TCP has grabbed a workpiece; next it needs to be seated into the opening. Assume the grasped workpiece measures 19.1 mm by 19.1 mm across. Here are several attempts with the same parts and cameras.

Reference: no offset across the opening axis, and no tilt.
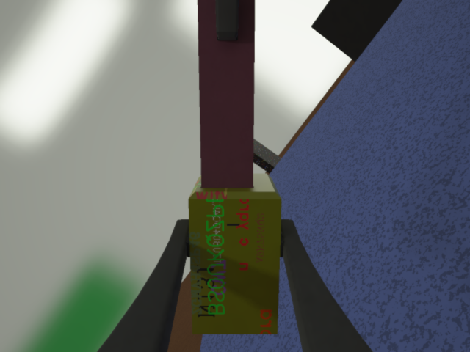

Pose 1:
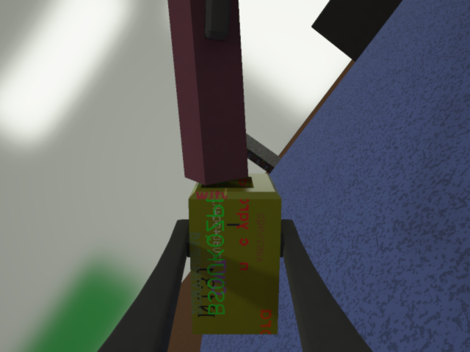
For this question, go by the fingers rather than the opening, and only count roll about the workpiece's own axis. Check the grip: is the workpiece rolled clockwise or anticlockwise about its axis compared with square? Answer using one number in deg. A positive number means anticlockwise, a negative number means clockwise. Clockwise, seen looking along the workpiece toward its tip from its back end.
13

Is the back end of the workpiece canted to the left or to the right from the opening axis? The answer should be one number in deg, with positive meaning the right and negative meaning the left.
-4

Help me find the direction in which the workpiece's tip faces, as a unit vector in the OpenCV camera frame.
[0.06, 0.97, 0.21]
